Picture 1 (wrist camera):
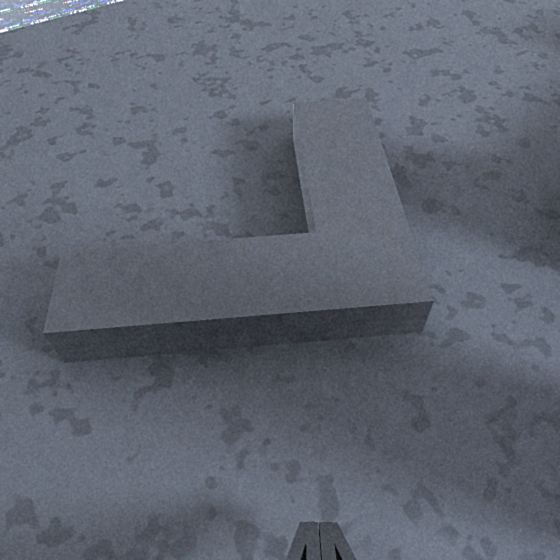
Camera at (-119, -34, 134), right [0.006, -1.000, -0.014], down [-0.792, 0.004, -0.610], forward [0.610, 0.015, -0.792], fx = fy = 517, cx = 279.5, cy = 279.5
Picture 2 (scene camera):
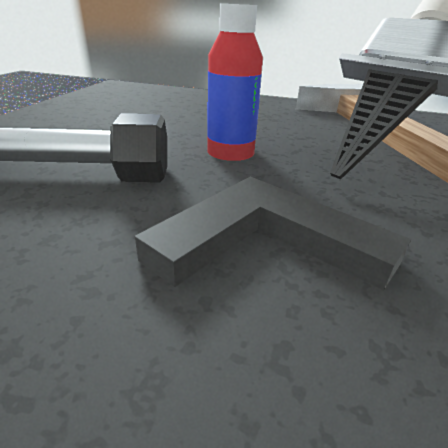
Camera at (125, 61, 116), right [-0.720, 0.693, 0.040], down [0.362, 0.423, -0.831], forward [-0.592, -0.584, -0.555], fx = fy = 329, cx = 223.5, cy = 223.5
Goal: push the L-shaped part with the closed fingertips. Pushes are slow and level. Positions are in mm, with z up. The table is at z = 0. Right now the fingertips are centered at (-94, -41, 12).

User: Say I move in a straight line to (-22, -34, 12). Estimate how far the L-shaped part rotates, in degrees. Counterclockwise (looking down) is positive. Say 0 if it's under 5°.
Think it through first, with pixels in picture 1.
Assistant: The push goes from (318, 532) to (288, 272).
In picture 1, it goes mostly up.
The center of mass is at (285, 240). Projected to the push's height, it's at (285, 233).
The push's line passes through the center of mass.
Pushing up, through the center of mass, slides it with almost no turn.
Answer: 0

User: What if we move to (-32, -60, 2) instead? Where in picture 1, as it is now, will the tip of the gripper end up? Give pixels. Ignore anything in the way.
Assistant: (372, 318)
